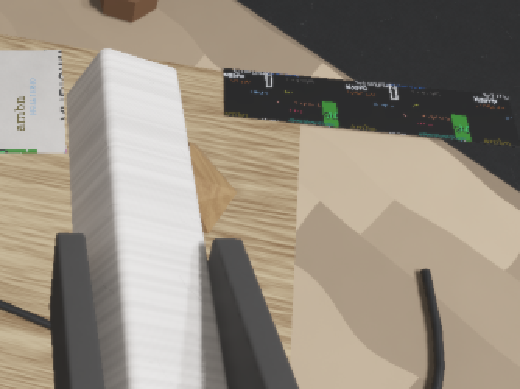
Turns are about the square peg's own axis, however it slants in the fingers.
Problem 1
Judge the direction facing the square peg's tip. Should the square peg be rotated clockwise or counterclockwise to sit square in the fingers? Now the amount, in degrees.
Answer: clockwise, 20.8 degrees
